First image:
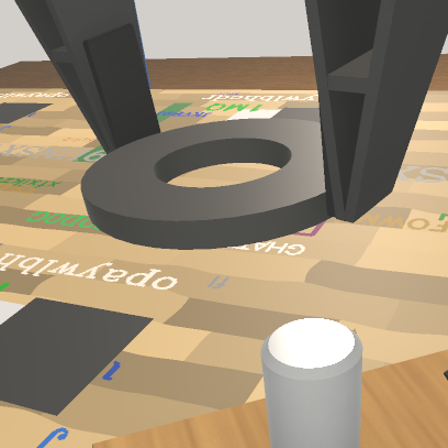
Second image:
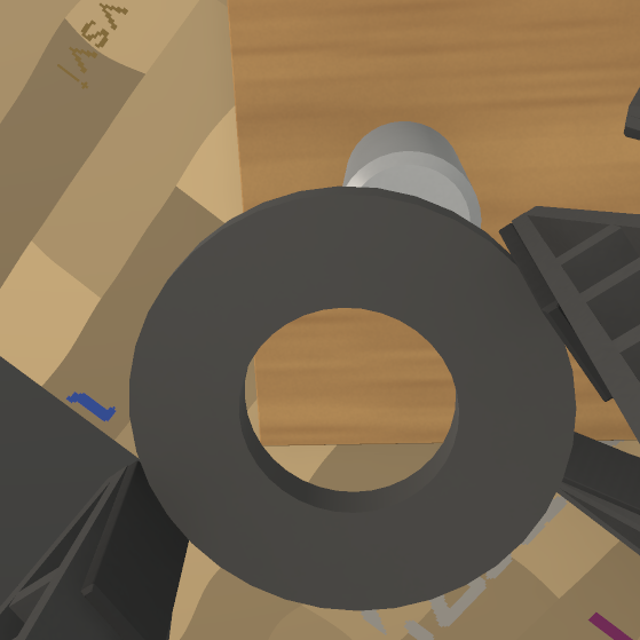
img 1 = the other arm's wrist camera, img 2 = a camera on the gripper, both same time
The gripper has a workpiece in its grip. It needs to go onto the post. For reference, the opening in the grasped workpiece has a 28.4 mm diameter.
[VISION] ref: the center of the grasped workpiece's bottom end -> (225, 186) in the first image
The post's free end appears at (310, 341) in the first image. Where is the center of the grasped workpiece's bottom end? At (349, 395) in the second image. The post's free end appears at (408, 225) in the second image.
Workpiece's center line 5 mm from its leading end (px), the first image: (222, 162)
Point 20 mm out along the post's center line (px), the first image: (307, 266)
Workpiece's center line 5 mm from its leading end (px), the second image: (347, 411)
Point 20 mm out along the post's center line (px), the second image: (412, 256)
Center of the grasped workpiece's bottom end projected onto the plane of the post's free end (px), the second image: (356, 306)
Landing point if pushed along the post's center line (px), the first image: (244, 335)
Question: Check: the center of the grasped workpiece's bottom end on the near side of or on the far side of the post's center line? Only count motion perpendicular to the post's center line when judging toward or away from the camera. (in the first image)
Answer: Far side
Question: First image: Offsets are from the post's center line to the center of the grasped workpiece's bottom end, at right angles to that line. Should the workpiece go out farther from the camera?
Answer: No
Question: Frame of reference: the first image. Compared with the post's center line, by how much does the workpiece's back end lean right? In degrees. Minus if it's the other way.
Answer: 0
